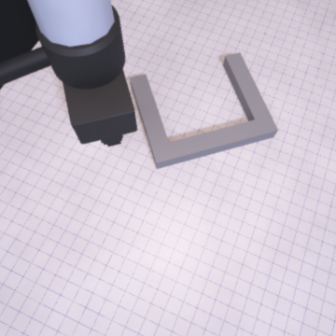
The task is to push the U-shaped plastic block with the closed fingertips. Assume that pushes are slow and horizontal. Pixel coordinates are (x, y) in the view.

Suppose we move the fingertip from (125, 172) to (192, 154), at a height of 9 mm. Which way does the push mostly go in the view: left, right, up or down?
right

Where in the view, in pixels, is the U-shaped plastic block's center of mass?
(205, 117)

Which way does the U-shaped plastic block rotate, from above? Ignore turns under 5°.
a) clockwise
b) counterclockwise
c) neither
b
